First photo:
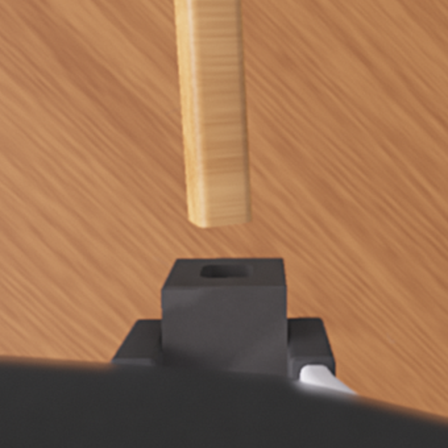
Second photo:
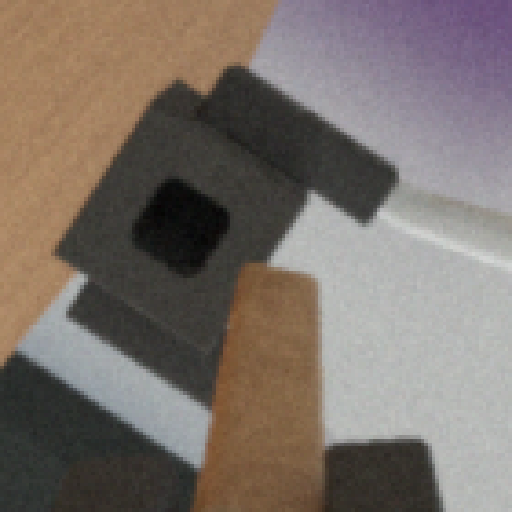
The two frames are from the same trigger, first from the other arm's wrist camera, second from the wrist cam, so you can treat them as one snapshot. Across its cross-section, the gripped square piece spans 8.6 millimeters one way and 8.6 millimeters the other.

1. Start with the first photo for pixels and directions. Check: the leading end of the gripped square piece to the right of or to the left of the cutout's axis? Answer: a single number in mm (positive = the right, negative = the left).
-0.9

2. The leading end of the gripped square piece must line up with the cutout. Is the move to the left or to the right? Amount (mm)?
Right, 0.9 mm

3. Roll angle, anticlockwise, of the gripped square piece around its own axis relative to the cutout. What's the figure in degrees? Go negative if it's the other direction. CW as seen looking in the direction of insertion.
20

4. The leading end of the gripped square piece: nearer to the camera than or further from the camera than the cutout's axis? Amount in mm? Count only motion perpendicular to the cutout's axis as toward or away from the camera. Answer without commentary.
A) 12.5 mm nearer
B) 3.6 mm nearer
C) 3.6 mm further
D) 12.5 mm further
A

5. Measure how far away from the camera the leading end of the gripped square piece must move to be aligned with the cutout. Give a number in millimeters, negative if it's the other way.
12.5

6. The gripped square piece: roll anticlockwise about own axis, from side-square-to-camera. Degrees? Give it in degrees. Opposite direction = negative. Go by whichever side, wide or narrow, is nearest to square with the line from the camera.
16

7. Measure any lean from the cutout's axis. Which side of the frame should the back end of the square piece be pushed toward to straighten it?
Right

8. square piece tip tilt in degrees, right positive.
2
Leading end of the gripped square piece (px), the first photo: [220, 219]
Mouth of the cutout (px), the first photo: [227, 270]
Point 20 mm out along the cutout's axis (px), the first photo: [225, 156]
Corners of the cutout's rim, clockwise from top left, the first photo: [203, 264], [253, 264], [252, 277], [198, 277]
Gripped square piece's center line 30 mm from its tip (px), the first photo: [208, 20]
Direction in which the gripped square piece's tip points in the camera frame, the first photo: [0.04, 0.98, 0.19]
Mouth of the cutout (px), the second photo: [180, 227]
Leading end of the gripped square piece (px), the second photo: [274, 307]
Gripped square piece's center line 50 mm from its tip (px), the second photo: [263, 433]
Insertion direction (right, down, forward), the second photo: [-0.03, -0.08, 1.00]
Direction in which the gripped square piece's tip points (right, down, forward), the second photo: [-0.03, -0.12, 0.99]
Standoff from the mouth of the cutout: 11.4 mm
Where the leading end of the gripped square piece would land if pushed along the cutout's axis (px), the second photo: [275, 291]
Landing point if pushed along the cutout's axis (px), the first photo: [221, 290]
